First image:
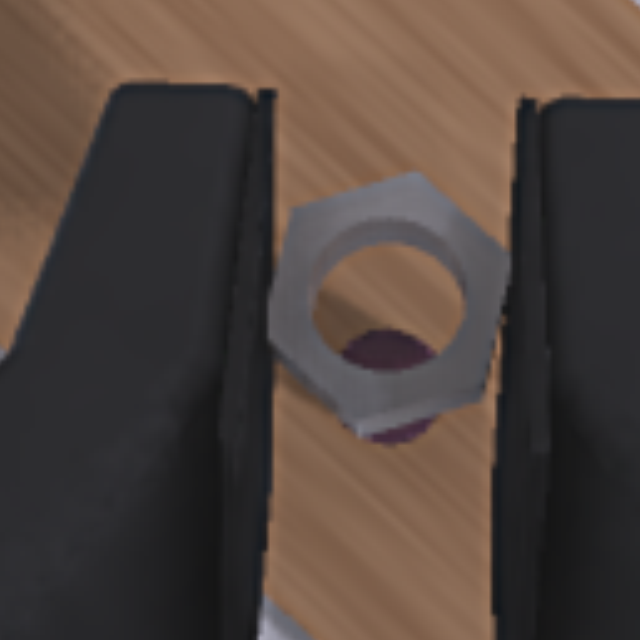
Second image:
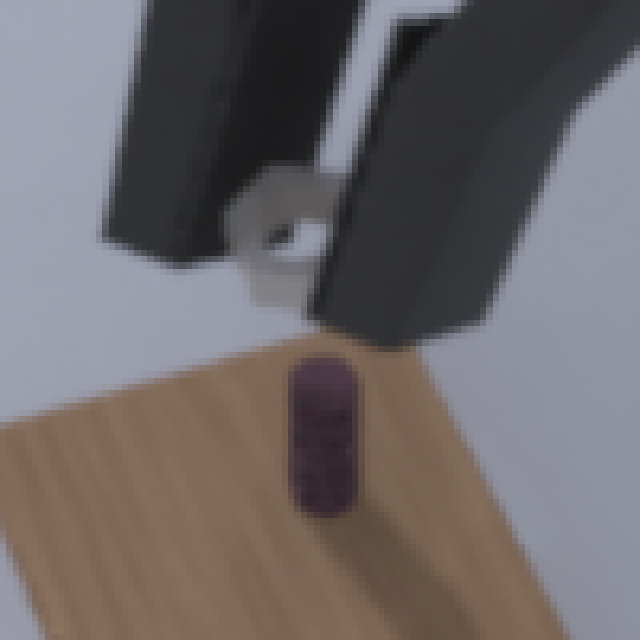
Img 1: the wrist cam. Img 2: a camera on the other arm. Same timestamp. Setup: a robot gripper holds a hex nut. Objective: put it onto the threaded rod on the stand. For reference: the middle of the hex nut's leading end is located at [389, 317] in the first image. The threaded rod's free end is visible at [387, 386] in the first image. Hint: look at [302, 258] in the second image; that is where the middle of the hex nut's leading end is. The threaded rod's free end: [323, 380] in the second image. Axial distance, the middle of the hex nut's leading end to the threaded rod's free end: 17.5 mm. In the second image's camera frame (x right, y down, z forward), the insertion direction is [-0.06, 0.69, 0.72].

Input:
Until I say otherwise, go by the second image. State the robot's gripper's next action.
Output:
Swing the hex nut's tail end 3.4 deg right and 8.9 deg to the far side, pivoting on its leading end. Move the hex nut 1.4 mm right and 2.7 mm to the far side. Then guide it straight on.
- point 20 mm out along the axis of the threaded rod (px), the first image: [388, 386]
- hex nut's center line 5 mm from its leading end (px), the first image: [387, 294]
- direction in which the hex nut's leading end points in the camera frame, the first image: [0.06, 0.21, 0.98]
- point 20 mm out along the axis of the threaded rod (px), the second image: [320, 209]
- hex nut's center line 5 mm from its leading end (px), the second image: [297, 221]
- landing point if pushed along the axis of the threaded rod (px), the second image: [305, 406]
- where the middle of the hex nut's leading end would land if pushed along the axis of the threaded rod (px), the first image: [388, 326]
